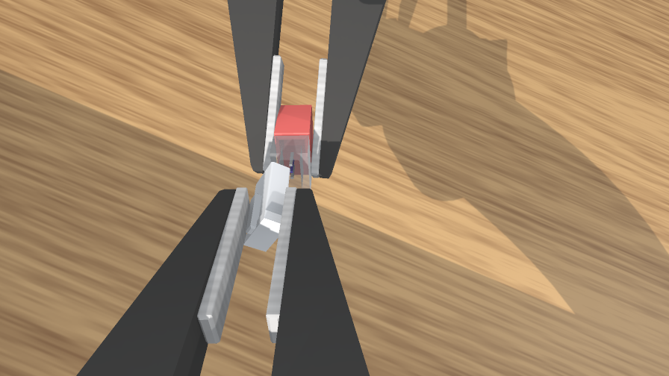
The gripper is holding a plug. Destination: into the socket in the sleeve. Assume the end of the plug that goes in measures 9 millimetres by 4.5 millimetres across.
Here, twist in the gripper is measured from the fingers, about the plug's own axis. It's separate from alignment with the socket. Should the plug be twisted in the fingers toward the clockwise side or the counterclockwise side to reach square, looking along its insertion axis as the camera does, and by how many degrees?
the counterclockwise side, 32 degrees

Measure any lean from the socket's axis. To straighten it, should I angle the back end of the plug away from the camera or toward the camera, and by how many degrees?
Toward the camera, 8 degrees

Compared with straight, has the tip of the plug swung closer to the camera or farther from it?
closer

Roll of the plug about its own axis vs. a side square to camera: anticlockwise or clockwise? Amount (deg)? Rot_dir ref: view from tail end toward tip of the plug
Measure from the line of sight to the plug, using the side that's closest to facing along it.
Clockwise, 19°

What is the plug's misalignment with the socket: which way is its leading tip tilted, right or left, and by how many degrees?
Left, 2 degrees

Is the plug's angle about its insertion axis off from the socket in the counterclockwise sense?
No.

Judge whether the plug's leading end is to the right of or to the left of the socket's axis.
Left

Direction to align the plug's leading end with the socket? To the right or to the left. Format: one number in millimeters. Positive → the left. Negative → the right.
-4.1

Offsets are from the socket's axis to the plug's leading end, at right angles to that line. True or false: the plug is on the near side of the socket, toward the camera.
True
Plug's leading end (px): (272, 176)
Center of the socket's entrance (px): (290, 175)
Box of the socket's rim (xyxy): [278, 159, 302, 190]
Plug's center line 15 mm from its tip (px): (265, 230)
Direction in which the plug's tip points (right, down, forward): [0.00, -0.75, 0.66]

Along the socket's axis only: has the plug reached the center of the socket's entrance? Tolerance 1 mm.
No
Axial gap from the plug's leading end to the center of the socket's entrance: 6.8 mm
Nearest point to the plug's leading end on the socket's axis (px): (288, 193)
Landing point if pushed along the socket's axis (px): (276, 158)
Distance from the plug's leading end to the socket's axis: 6.1 mm
